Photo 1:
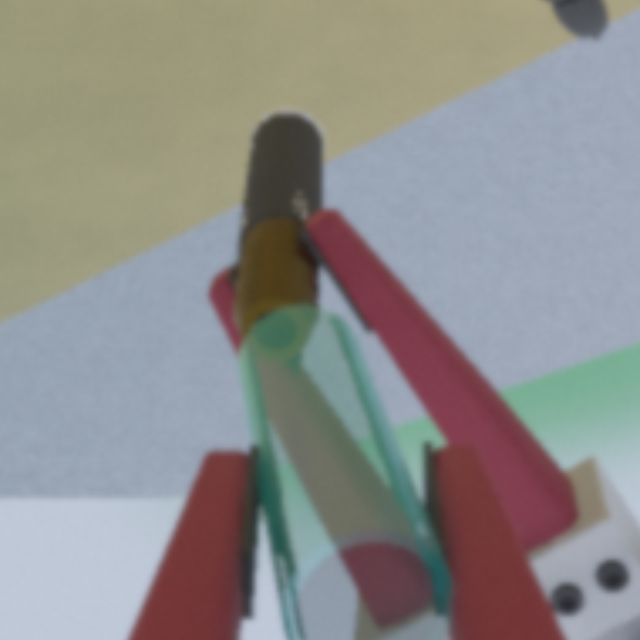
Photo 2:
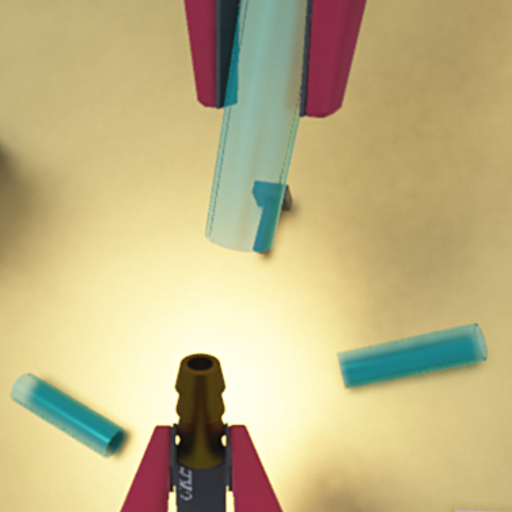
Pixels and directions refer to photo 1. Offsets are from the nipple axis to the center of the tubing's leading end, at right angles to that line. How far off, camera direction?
10.0 mm too close to the camera.

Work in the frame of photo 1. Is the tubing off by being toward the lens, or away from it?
Toward the lens, 10.0 mm.

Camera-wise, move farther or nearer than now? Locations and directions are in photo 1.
Farther

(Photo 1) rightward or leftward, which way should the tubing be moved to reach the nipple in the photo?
leftward

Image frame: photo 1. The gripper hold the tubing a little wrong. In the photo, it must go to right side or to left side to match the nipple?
Left side

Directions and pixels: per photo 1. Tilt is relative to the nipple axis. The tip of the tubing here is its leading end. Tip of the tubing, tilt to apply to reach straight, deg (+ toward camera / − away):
5°

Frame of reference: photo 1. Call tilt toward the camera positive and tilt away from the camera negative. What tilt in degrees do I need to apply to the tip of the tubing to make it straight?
+5°

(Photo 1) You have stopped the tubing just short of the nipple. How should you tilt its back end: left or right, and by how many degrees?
Left, 7°
